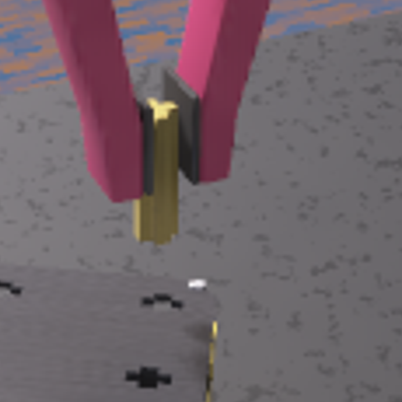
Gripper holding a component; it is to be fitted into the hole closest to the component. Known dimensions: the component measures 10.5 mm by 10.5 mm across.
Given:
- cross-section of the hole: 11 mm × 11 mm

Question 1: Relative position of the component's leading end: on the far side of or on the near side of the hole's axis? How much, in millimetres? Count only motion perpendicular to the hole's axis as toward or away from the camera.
Can't tell exactly from this view: probably between 9 mm to the near side and 1 mm to the far side. I'd look again from closer, or from another side.
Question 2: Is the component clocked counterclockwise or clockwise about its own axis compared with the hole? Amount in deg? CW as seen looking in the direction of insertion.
Can't tell exactly from this view: somewhere between 17° counterclockwise and 58° counterclockwise. A closer look or another angle would help.
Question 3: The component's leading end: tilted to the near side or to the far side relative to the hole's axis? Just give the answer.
far side
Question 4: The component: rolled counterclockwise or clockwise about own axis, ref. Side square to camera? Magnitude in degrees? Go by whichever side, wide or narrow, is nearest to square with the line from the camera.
Unclear from this view: probably between 2° clockwise and 39° counterclockwise. I'd look again from closer, or from another side.
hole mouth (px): [162, 303]
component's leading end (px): [155, 235]
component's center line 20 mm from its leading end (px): [155, 169]
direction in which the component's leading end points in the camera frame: [0.06, 0.80, 0.59]
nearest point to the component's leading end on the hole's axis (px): [167, 232]
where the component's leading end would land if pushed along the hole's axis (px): [151, 306]
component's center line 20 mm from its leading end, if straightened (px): [160, 164]
